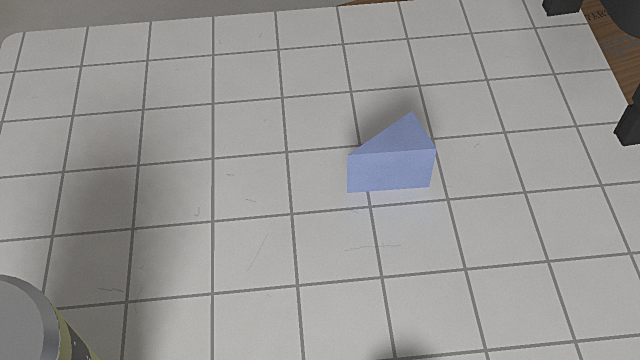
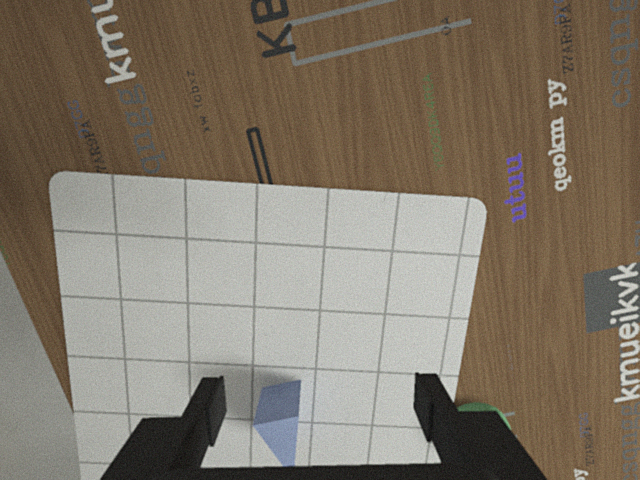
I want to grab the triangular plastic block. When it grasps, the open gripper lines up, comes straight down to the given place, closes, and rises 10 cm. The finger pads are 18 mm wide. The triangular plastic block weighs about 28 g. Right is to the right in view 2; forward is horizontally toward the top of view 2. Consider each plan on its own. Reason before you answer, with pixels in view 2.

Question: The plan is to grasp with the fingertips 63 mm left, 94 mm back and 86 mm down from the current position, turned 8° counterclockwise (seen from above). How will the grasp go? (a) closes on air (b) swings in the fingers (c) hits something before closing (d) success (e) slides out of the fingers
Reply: Open fingertips: (180, 434) and (287, 419)
Their height above the table: 19 mm
Way in: a finger hits the triangular plastic block at (284, 430).
Answer: c

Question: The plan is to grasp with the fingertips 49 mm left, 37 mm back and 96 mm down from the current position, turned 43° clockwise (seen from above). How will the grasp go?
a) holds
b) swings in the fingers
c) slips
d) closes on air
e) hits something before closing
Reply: Open fingertips: (208, 315) and (292, 381)
Their height above the table: 9 mm
Way in: a finger hits the triangular plastic block at (281, 419).
Answer: e

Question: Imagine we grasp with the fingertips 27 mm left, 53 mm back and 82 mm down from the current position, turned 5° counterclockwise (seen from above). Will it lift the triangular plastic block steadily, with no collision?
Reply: Open fingertips: (223, 385) and (337, 375)
Their height above the table: 22 mm
Way in: clear.
Between the pads: nothing. They close 7 mm to the side of it.
Answer: No.

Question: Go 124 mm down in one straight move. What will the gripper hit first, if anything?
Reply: Path of the gripper's tip: (319, 391) to (318, 287)
Height above the table: 104 mm to -19 mm
After 106 mm, a finger hits the table at (261, 286).
Answer: The table
